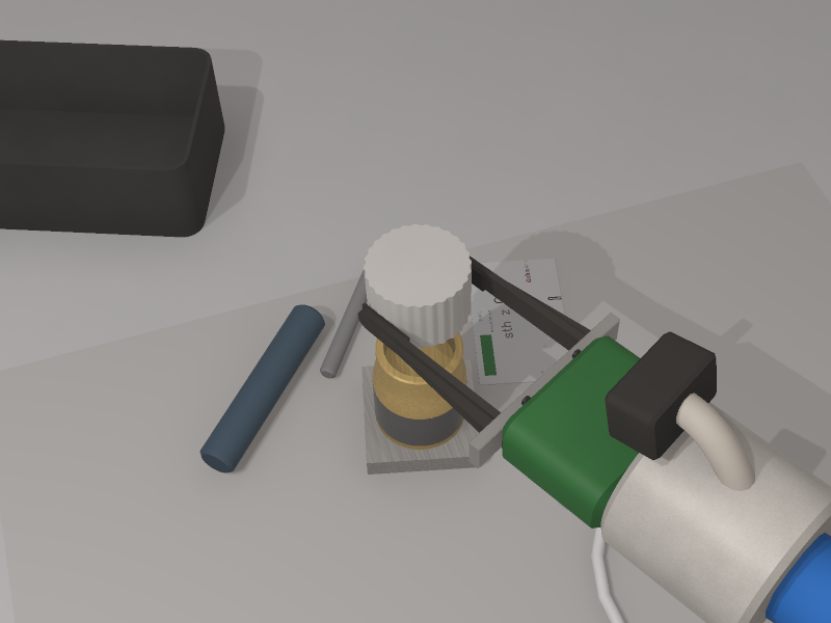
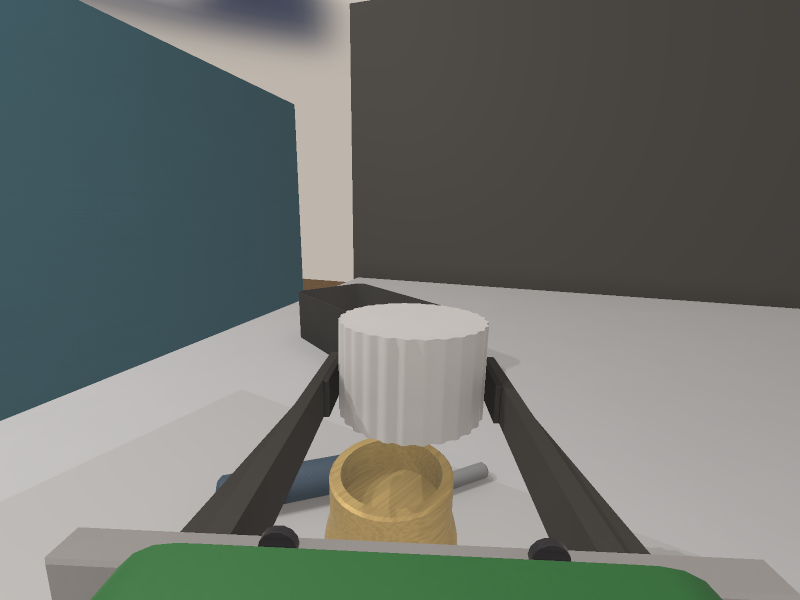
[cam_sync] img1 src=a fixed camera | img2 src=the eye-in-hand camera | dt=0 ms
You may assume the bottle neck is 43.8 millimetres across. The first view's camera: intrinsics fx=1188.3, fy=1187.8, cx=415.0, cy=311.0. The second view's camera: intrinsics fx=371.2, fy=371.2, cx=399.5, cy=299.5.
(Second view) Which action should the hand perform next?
Swing the held cap's upper end 2° towards the camera, pivoting on its leading end. Move the held cap 6.3 mm left and 5.5 mm towards the camera. Then push it straight on.
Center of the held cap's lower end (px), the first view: [419, 306]
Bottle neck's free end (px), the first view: [419, 346]
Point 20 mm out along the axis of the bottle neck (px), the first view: [419, 323]
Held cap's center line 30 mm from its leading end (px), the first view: [417, 267]
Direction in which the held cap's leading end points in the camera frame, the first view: [0.03, 0.61, 0.79]
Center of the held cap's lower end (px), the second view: [410, 405]
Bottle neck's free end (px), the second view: [391, 469]
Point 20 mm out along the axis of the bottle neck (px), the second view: [392, 419]
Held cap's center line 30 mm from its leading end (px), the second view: [413, 323]
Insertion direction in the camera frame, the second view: [-0.01, 0.97, 0.23]
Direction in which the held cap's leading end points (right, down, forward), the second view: [-0.02, 0.98, 0.19]
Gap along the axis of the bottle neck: 22.2 mm
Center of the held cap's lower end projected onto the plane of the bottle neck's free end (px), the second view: [409, 460]
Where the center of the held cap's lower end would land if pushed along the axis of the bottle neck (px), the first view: [419, 332]
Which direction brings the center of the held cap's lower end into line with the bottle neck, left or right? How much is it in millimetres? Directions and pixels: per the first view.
Left, 0.4 mm
